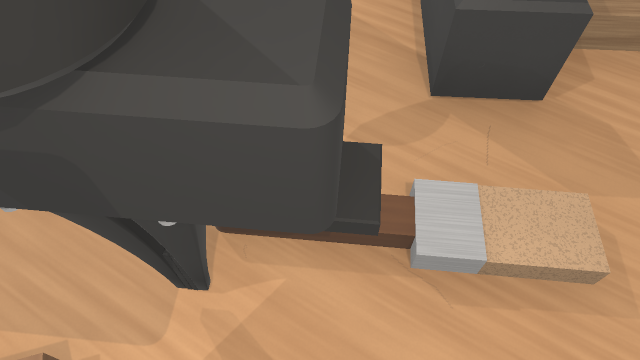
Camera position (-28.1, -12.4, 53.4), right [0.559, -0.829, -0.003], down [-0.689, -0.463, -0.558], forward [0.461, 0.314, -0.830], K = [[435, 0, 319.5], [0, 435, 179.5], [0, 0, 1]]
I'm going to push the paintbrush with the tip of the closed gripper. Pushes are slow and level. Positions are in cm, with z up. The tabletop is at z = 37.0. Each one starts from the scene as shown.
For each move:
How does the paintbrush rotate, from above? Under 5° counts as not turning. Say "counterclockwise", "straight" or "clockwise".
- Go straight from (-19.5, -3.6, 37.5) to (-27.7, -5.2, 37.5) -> counterclockwise
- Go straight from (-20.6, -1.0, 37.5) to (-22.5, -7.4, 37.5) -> counterclockwise
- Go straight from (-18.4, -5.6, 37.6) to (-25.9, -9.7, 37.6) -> counterclockwise
